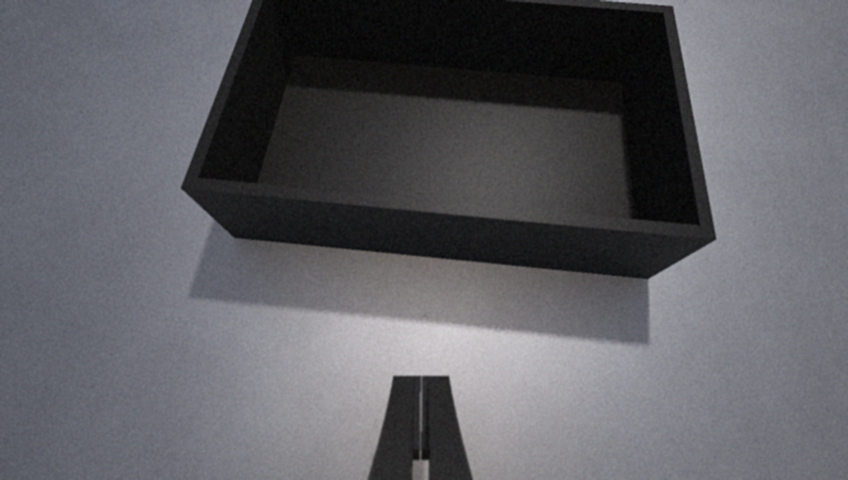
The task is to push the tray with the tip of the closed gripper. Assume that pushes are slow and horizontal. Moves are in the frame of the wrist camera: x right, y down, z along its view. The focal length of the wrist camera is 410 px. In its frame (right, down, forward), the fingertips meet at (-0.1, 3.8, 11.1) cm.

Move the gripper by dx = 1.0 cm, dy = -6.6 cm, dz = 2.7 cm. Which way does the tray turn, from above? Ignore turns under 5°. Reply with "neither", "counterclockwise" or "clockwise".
neither
